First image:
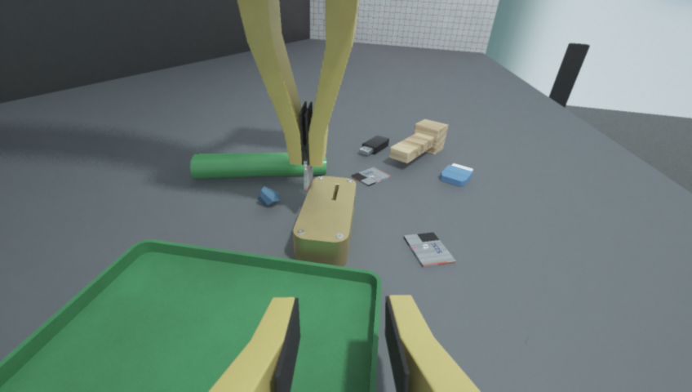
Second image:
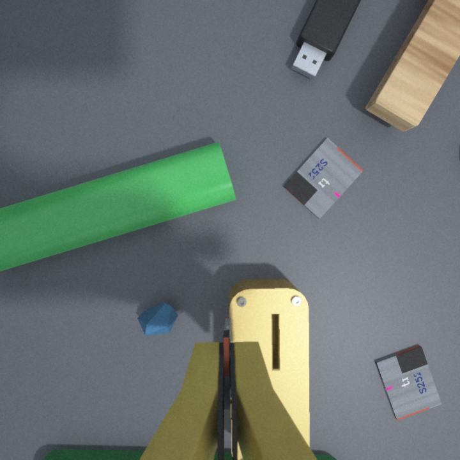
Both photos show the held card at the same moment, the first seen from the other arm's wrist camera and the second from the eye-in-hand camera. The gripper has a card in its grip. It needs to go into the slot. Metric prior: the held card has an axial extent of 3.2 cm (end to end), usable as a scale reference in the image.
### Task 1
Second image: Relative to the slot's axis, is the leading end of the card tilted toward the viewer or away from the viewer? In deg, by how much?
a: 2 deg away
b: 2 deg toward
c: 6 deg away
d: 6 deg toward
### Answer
c
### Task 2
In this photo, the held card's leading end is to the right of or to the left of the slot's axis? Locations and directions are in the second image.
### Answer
left
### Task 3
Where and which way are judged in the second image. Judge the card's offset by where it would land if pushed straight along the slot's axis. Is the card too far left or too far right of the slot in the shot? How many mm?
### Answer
Left, 20.5 mm
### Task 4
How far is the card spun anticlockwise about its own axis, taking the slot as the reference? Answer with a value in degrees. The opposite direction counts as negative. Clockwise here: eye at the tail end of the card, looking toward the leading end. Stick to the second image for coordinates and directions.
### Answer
0
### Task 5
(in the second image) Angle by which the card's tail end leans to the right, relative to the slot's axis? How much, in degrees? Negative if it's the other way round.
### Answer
0
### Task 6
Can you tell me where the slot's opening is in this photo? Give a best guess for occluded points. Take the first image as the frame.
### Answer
(335, 191)
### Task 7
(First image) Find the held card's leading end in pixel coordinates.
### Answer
(308, 184)
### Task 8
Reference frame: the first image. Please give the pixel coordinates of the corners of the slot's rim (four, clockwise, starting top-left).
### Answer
(335, 183), (339, 184), (335, 200), (331, 199)
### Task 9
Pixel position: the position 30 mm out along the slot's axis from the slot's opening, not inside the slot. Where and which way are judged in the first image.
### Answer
(337, 155)
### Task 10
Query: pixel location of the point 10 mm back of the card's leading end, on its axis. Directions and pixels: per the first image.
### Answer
(308, 171)
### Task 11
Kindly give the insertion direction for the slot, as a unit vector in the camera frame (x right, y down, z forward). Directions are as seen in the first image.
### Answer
[-0.06, 0.86, 0.50]
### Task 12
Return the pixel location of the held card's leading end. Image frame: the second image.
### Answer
(228, 346)
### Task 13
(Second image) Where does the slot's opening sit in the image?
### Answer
(275, 342)
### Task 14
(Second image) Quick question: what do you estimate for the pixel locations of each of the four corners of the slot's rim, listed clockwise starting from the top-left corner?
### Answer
(272, 314), (278, 314), (279, 369), (273, 369)
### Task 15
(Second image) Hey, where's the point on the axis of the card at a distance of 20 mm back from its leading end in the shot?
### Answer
(227, 361)
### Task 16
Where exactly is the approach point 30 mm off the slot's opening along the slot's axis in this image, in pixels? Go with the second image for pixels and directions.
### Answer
(287, 373)
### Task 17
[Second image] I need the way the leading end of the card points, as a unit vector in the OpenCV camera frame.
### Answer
[0.02, 0.05, 1.00]
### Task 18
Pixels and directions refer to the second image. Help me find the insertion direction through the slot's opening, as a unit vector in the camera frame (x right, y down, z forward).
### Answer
[-0.01, -0.05, 1.00]
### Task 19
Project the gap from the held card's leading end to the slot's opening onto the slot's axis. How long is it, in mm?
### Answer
4.1 mm
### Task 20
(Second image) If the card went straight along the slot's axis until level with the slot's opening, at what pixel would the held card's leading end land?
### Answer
(228, 342)
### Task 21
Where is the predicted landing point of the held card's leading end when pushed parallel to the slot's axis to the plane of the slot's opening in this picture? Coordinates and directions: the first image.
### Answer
(308, 188)
